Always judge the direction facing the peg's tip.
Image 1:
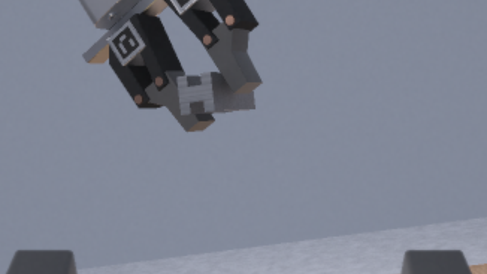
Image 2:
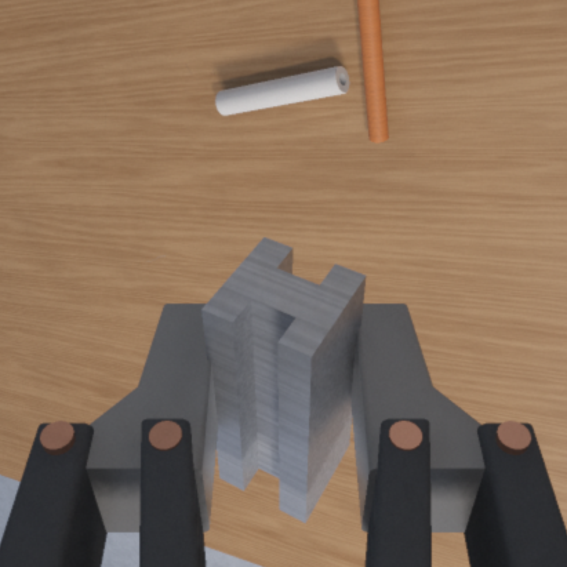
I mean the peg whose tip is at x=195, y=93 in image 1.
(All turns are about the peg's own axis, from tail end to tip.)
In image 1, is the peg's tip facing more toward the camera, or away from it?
Toward

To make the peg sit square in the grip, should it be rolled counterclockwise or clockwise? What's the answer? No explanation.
Counterclockwise

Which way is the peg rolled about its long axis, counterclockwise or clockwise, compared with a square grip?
Clockwise
